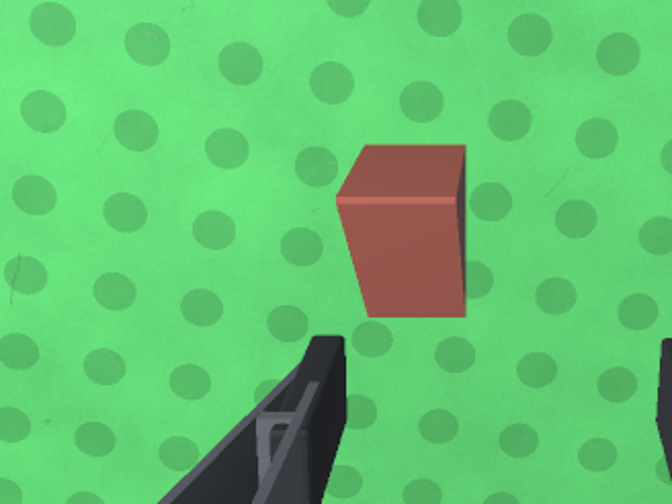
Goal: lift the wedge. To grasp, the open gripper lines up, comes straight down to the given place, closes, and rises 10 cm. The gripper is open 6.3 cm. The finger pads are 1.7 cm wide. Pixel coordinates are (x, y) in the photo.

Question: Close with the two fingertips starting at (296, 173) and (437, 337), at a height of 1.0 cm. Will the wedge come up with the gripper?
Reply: No
